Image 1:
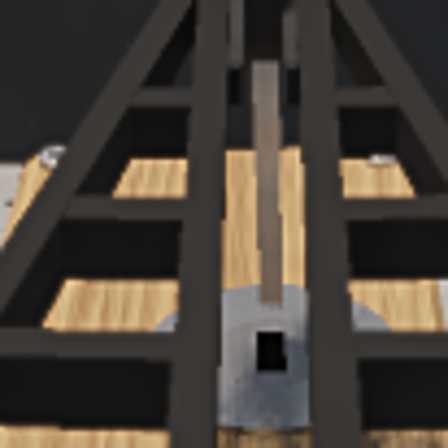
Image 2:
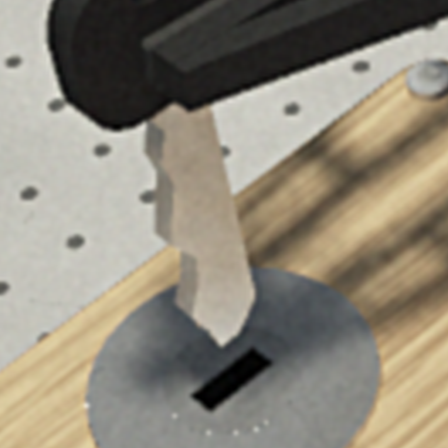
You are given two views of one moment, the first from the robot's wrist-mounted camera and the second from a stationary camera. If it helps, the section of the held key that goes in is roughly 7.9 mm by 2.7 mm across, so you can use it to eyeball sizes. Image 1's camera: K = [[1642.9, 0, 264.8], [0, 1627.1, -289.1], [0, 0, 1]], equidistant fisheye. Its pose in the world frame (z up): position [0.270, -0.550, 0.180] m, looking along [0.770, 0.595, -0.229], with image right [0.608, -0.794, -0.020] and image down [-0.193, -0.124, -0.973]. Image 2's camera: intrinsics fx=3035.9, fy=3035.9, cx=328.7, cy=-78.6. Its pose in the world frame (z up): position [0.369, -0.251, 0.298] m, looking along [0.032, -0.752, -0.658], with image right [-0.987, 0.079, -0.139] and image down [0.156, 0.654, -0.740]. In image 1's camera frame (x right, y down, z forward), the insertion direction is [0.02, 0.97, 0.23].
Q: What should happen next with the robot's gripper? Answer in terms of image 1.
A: It's lined up and straight, so slide it straight in.
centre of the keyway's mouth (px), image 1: (271, 352)
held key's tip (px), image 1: (271, 305)
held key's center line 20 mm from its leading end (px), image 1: (267, 157)
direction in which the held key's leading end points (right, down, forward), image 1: [0.02, 0.97, 0.23]
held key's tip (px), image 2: (221, 332)
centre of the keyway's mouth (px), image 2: (232, 379)
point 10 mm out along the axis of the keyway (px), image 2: (215, 314)
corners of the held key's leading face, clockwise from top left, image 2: (203, 332), (221, 318), (239, 332), (221, 346)
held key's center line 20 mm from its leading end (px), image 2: (187, 194)
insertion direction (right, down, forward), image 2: [0.14, 0.74, 0.66]
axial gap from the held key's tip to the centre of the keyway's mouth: 7.0 mm
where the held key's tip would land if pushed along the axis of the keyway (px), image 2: (232, 377)
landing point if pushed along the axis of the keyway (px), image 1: (272, 353)
